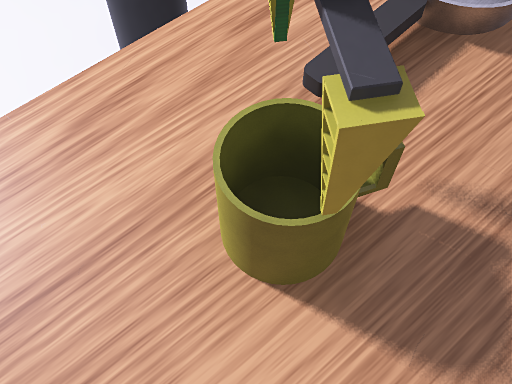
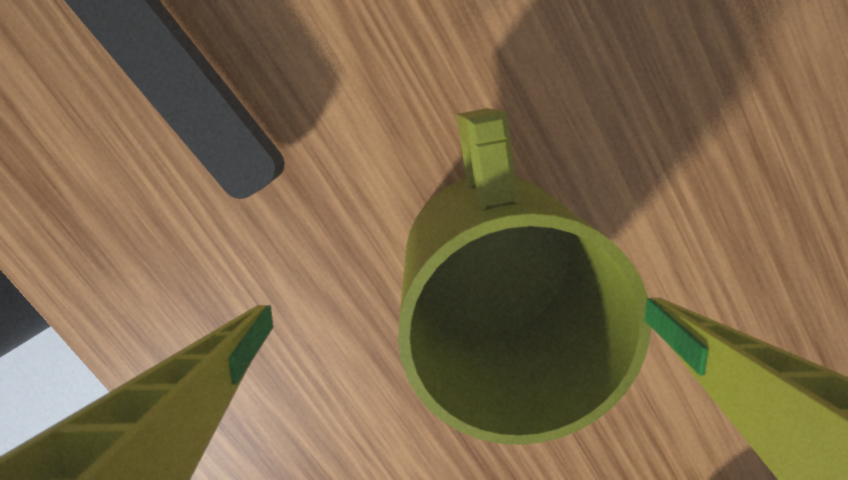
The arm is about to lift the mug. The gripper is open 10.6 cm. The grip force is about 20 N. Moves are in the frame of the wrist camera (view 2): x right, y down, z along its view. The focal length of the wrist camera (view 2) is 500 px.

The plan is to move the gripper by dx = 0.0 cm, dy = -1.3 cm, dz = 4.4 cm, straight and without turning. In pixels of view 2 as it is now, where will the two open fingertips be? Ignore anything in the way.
(307, 264) and (591, 259)

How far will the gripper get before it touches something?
About 0.6 cm
